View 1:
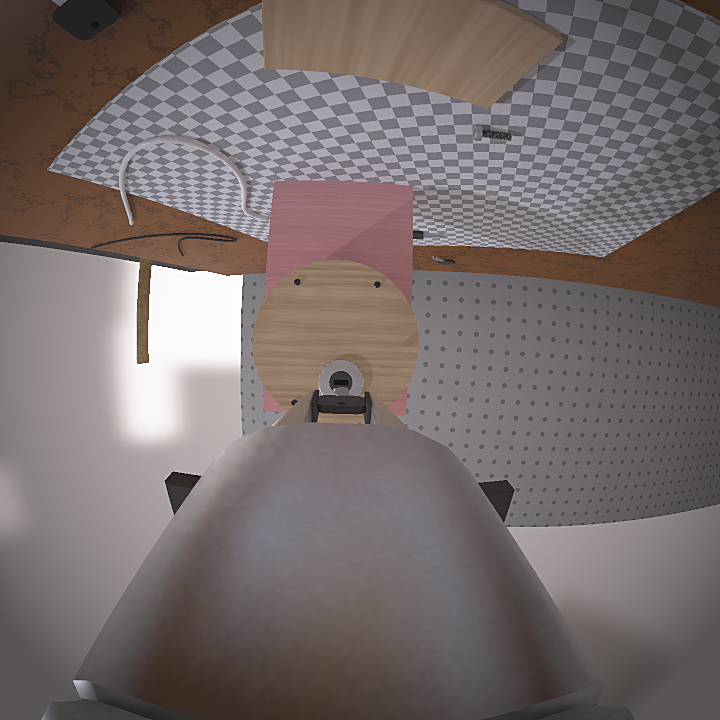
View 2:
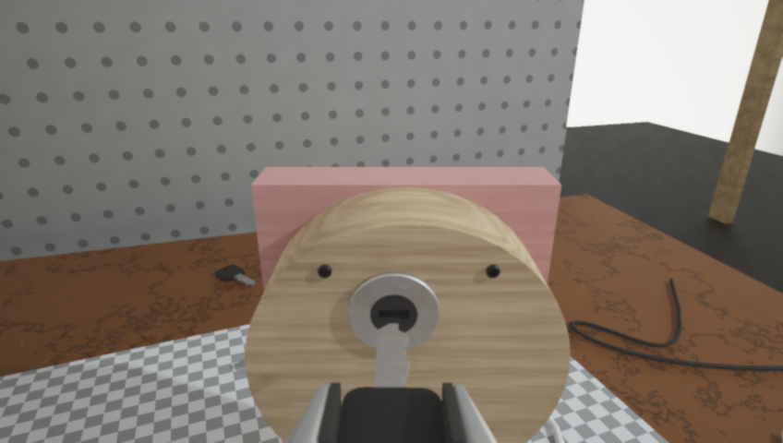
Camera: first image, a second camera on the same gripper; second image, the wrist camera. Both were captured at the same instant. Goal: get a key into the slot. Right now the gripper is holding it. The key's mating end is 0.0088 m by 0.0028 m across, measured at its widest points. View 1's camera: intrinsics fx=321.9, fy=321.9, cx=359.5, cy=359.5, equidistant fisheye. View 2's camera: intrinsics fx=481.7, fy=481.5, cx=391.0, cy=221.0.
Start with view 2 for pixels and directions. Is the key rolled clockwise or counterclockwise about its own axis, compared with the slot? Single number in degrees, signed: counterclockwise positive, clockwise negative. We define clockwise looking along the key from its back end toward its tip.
0.0
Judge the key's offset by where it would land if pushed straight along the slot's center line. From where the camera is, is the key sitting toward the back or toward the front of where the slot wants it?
front
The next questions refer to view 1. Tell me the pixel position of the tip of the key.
(340, 389)
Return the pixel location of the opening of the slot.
(340, 382)
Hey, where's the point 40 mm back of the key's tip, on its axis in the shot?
(341, 405)
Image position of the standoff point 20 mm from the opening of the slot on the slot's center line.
(340, 388)
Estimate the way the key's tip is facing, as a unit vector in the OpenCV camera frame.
[-0.07, -0.10, 0.99]
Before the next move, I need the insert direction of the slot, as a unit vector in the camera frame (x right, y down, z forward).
[-0.05, -0.10, 0.99]
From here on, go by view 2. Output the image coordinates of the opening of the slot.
(393, 315)
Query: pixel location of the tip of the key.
(393, 327)
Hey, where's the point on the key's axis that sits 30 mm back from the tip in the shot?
(392, 404)
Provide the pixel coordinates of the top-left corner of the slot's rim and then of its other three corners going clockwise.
(378, 310), (409, 310), (409, 319), (378, 319)
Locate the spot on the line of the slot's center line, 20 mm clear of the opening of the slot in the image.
(394, 357)
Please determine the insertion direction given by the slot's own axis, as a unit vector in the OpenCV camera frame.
[0.00, -0.39, 0.92]
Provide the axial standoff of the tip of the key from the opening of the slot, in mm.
10.0 mm
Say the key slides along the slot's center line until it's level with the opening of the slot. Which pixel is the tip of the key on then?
(393, 308)
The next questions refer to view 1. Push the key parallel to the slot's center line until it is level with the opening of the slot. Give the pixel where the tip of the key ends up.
(340, 386)
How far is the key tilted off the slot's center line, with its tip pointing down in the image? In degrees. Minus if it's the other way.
-0.1
